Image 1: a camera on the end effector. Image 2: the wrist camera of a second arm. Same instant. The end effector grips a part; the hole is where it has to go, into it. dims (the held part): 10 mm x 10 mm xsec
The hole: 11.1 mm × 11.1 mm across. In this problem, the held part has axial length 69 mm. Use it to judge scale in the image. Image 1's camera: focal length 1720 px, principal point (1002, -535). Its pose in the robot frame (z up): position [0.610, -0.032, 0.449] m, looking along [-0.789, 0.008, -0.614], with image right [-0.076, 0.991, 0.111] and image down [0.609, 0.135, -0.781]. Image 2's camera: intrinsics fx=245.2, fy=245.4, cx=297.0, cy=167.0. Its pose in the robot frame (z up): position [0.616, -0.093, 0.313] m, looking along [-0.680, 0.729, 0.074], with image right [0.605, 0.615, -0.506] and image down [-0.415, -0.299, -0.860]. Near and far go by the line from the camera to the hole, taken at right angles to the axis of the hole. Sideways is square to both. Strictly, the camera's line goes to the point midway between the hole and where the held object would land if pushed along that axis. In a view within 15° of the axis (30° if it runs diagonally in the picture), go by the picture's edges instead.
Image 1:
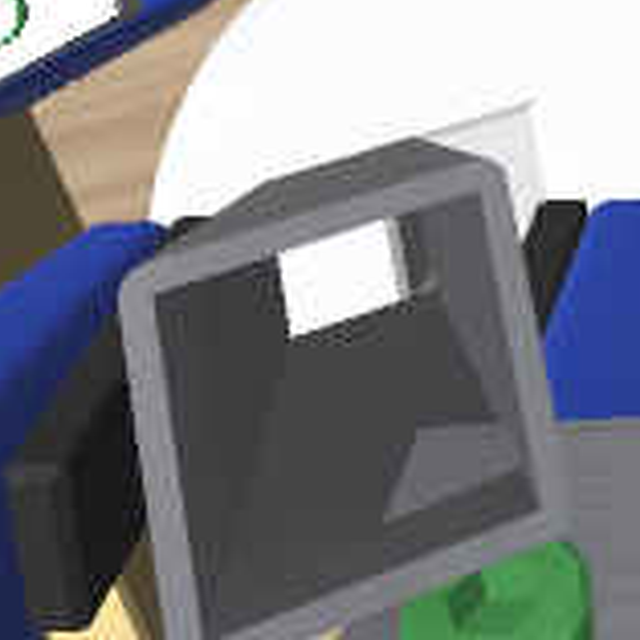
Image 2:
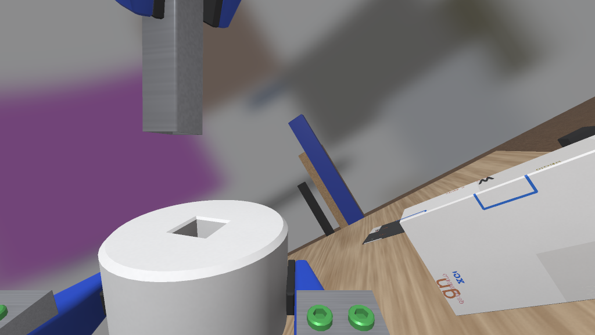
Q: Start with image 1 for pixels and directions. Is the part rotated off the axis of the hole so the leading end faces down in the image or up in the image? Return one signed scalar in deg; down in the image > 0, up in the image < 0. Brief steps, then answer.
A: Leading end at (352, 241)
50 mm back along its center line: (350, 327)
If it were straight, that would be at (167, 424)
The difference has a component of 88.5 px up in the image
At about 31.25 px/mm, that's 88.5 / 31.25 = 2.8 mm
Its back end leans asin(2.8 / 50) = 3° that way, so its leading end points down in the image
=> +3
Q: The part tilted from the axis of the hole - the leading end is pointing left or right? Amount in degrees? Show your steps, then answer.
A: Leading end at (352, 241)
50 mm back along its center line: (350, 327)
If it were straight, that would be at (167, 424)
The difference has a component of 171.3 px right
At about 29.79 px/mm, that's 171.3 / 29.79 = 5.8 mm
Its back end leans asin(5.8 / 50) = 7° that way, so its leading end points left
=> left, 7°
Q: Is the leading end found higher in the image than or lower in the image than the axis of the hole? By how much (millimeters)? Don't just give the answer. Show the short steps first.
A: Leading end at (352, 241), hole at (471, 206)
Gap along the axis ≈ 26.9 mm
Pushed straight in, it lands at (397, 196)
Its miss has a component of 11.4 px up in the image
Scale that way ≈ 14.12 px/mm
Offset = 11.4 / 14.12 = 0.8 mm
=> higher, 0.8 mm
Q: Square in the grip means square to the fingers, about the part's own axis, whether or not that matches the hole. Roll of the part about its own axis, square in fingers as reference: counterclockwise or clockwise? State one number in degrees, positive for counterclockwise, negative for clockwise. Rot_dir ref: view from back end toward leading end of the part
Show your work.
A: Across its leading end, its midline runs from (265, 269) to (435, 214)
Square in the fingers, that would run from (265, 247) to (436, 236)
So it's rolled about 15° counterclockwise
=> +15
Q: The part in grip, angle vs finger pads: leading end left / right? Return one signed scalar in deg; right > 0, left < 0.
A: -18
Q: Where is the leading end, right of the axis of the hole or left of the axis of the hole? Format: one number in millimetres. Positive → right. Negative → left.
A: -5.5
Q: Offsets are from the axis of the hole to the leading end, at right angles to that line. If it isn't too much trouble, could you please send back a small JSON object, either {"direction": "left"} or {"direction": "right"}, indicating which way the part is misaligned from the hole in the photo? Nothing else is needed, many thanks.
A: {"direction": "left"}
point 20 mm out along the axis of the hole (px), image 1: (451, 239)
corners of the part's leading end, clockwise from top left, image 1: (251, 185), (420, 133), (450, 297), (279, 356)
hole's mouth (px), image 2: (200, 226)
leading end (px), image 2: (174, 133)
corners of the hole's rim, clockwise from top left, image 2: (170, 231), (196, 217), (227, 221), (205, 236)
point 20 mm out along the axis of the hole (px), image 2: (196, 157)
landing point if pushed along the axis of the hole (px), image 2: (181, 232)
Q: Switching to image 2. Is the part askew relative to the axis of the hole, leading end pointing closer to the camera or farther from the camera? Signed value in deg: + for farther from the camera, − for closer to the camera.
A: -6
